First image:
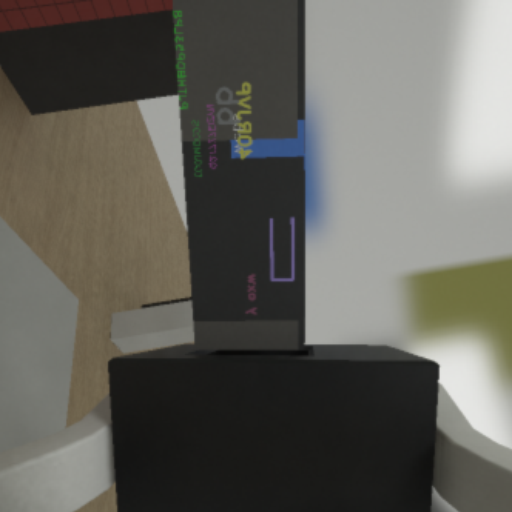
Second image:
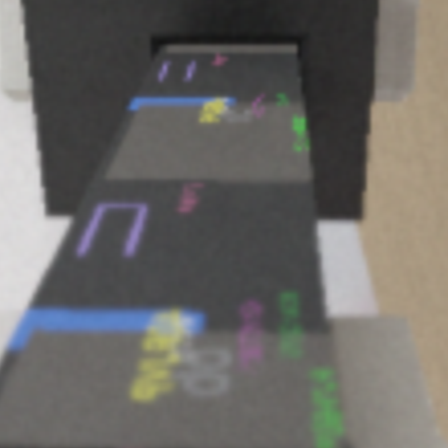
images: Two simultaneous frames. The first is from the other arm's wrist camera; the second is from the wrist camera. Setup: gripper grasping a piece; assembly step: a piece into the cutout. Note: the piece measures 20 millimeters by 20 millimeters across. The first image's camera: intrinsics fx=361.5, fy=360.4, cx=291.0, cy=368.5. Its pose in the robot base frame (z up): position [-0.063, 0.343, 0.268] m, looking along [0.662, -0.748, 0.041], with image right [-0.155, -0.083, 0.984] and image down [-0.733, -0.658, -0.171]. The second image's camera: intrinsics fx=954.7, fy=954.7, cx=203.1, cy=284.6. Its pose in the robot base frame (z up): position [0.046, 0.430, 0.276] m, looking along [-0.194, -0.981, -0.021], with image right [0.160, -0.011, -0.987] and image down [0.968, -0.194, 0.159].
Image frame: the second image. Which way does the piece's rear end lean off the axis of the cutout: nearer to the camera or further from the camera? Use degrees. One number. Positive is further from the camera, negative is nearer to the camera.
-4.5

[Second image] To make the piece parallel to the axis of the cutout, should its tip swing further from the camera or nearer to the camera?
nearer

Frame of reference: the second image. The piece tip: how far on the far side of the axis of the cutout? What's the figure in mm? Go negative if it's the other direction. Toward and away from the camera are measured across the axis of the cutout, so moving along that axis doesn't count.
-0.6

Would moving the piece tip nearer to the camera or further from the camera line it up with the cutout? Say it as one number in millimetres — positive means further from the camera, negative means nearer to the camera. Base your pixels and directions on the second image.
+0.6
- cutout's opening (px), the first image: (257, 349)
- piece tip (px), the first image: (257, 342)
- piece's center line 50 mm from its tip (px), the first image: (249, 66)
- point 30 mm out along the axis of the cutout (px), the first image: (256, 200)
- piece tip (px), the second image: (229, 110)
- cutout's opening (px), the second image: (229, 111)
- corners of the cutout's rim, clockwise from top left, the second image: (157, 41), (302, 41), (297, 176), (163, 174)
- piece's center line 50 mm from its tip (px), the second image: (210, 234)
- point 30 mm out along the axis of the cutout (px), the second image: (218, 190)
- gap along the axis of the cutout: 1.6 mm
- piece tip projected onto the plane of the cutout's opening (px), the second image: (229, 107)
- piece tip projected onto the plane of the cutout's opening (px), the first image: (257, 350)

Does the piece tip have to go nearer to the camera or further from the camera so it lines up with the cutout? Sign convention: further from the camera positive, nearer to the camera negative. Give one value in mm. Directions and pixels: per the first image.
+0.6
